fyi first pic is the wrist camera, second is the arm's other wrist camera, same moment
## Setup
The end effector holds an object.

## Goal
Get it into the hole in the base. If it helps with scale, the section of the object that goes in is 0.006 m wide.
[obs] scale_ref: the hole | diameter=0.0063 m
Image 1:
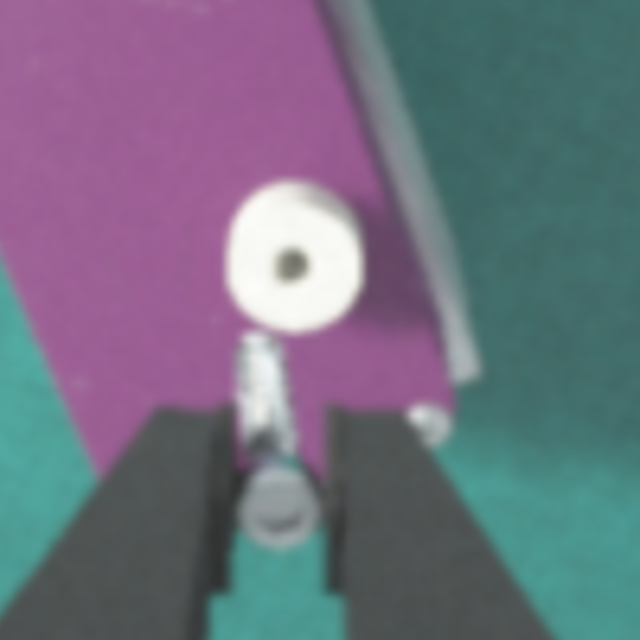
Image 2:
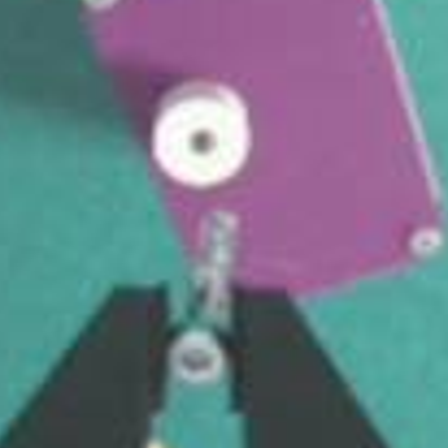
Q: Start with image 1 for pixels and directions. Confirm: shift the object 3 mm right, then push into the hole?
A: No. Swing the object's rear end 6 deg left, pivoting on its leading end. Then make that move, and slide it straight in.
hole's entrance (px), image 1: (293, 268)
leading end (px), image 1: (259, 353)
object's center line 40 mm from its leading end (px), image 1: (277, 498)
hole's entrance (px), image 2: (200, 142)
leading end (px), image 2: (219, 223)
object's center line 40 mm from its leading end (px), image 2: (198, 347)
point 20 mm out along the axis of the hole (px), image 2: (201, 184)
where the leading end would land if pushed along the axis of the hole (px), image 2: (215, 145)
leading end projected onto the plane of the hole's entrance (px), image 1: (272, 263)
